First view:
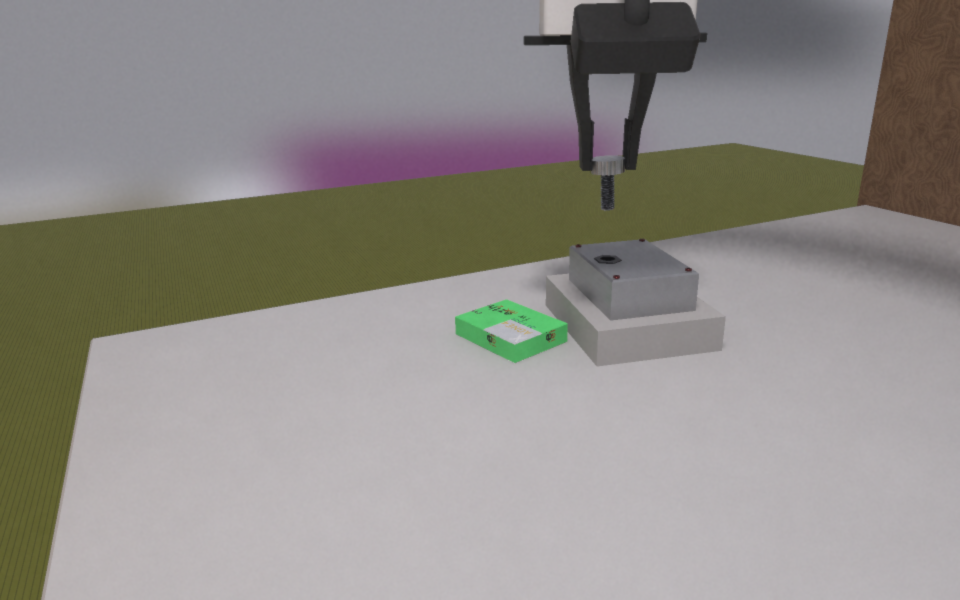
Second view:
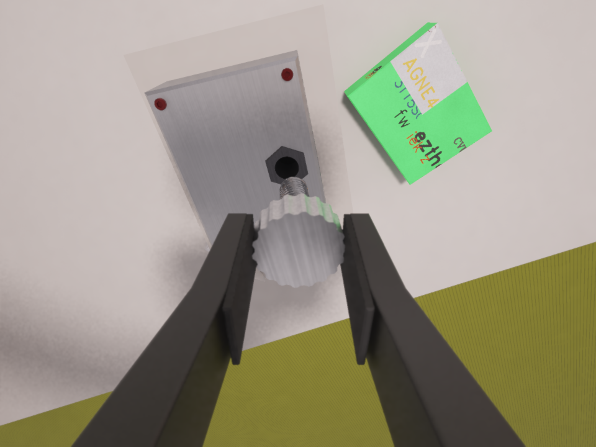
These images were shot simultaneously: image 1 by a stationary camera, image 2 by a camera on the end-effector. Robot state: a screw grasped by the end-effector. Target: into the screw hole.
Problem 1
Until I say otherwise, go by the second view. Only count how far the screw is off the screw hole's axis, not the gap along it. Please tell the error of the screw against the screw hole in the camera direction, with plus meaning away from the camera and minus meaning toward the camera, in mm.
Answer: -8.9 mm

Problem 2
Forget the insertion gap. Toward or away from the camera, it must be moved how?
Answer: Away from the camera

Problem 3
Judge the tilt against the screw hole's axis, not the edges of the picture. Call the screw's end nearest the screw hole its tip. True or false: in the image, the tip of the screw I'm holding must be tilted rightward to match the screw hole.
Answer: True

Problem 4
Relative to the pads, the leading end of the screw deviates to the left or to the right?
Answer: left

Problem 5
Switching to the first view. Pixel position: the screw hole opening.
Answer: x=607, y=258

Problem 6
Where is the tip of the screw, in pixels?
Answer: x=607, y=208

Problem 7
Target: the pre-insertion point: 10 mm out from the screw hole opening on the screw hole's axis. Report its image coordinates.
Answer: x=608, y=245

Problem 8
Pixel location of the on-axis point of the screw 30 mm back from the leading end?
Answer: x=607, y=166

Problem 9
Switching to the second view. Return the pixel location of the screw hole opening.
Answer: x=286, y=168

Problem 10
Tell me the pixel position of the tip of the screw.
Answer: x=293, y=189

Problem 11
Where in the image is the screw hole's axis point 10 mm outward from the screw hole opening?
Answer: x=286, y=176

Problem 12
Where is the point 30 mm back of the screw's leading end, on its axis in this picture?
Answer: x=298, y=239

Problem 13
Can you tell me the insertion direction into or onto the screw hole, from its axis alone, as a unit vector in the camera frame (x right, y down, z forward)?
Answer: [-0.01, -0.53, 0.85]

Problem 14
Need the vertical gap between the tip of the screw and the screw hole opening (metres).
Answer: 0.0403 m

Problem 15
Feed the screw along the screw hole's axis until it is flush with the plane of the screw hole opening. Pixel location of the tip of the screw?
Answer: x=293, y=149

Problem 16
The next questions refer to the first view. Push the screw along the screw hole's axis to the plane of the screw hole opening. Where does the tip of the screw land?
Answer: x=605, y=262
